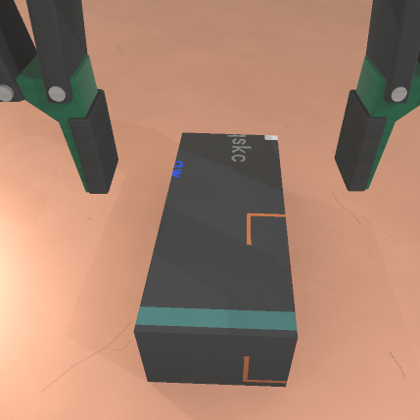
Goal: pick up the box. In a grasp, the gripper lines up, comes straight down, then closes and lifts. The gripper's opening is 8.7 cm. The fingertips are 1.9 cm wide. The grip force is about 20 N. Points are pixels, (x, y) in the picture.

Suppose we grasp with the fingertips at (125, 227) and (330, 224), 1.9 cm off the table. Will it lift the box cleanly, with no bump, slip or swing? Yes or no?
Yes
